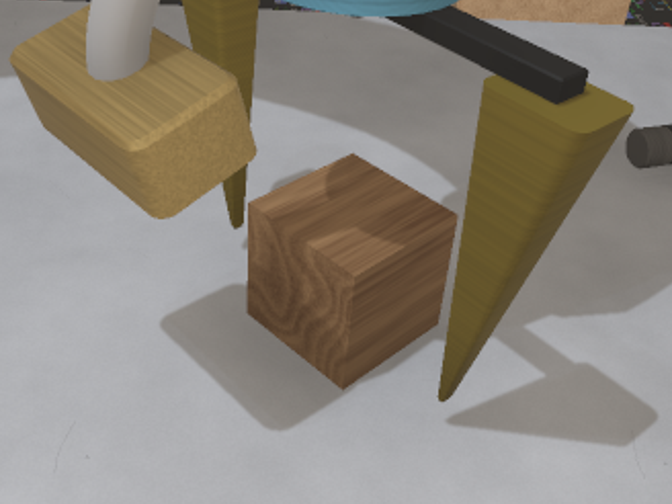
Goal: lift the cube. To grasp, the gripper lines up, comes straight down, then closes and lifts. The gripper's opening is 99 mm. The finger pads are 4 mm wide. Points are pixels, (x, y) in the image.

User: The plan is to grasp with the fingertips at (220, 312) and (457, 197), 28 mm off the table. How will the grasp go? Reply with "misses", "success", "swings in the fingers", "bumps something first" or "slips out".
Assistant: success
